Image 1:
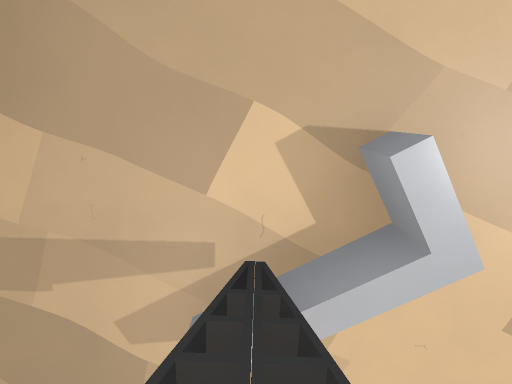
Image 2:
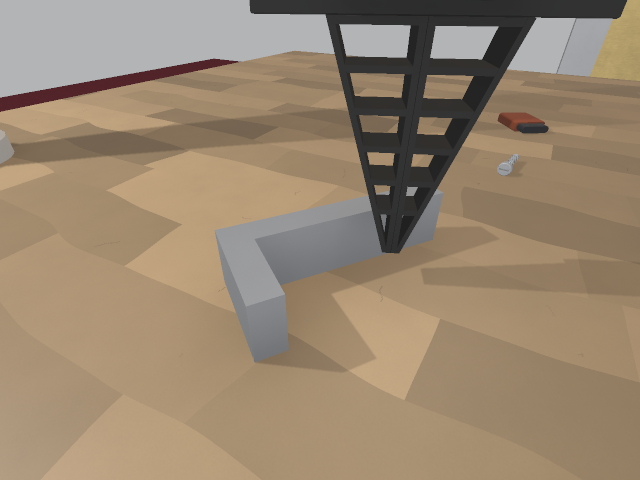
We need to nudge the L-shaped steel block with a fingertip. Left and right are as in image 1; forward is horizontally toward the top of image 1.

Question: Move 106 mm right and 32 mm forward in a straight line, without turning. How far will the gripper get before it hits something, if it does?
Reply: About 33 mm
